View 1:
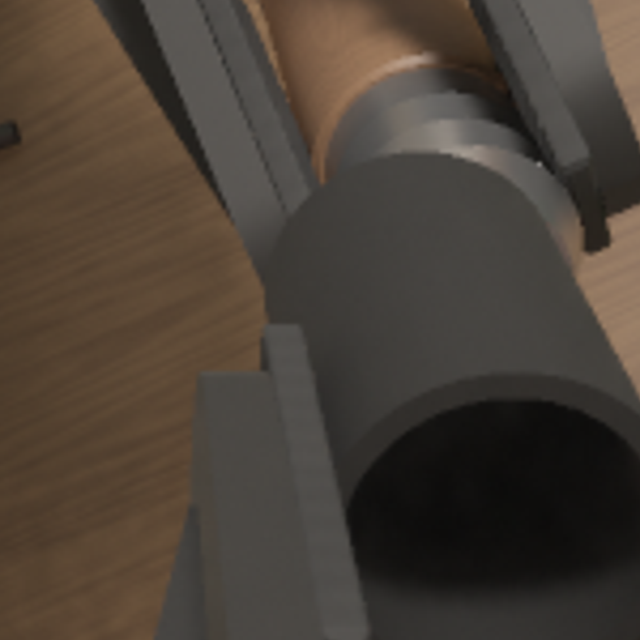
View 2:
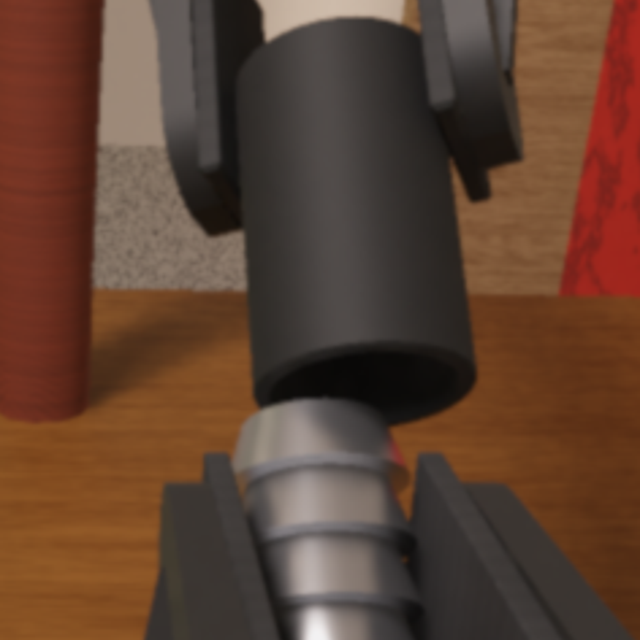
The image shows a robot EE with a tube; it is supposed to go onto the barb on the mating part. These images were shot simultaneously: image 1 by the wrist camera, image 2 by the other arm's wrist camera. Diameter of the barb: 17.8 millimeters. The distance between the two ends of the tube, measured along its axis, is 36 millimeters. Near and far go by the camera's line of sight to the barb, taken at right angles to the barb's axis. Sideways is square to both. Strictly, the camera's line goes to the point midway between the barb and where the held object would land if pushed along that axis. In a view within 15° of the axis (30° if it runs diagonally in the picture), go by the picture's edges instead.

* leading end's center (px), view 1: [410, 289]
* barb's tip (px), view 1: [480, 288]
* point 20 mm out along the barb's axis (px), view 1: [532, 409]
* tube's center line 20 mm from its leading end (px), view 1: [454, 412]
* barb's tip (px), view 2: [312, 427]
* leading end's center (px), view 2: [363, 391]
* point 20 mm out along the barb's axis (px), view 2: [299, 250]
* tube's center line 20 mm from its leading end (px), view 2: [347, 213]
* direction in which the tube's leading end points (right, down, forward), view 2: [0.00, 0.93, -0.37]
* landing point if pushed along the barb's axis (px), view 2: [365, 414]
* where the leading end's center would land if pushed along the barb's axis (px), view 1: [406, 276]
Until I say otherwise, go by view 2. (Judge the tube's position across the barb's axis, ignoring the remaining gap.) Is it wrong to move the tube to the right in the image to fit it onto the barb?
Yes
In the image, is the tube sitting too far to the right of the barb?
Yes
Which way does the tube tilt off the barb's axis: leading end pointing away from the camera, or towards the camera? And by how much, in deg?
0 deg
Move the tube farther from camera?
Yes
